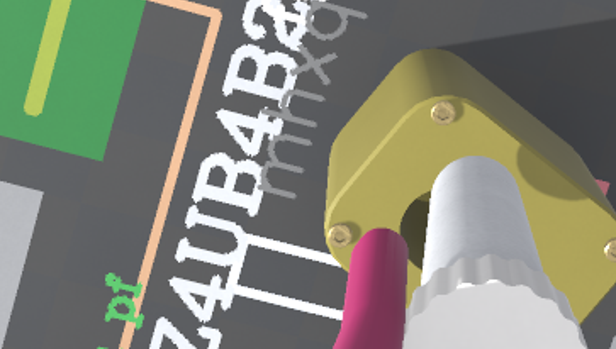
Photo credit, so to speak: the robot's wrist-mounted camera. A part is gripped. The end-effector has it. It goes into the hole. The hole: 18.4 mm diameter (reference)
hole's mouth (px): (445, 231)
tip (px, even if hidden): (475, 199)
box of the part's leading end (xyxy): [435, 159, 515, 239]
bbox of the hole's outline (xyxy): [399, 187, 490, 275]
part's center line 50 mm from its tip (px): (481, 270)
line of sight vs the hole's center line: 23°
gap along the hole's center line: 12 mm
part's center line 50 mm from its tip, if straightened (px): (513, 324)
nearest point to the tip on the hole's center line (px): (450, 256)
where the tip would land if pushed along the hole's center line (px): (468, 178)
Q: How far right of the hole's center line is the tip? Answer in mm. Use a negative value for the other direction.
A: 7
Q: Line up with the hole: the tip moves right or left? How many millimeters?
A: left, 7 mm
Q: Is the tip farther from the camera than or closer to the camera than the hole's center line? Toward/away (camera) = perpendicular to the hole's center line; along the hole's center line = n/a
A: closer
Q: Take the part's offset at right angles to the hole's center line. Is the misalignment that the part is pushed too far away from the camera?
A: No
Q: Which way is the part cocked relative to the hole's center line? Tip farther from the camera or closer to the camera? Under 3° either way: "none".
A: farther
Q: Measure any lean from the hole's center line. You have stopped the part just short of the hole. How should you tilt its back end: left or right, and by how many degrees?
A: Right, 3°
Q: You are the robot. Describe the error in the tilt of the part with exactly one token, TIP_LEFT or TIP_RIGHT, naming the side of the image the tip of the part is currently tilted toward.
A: TIP_RIGHT
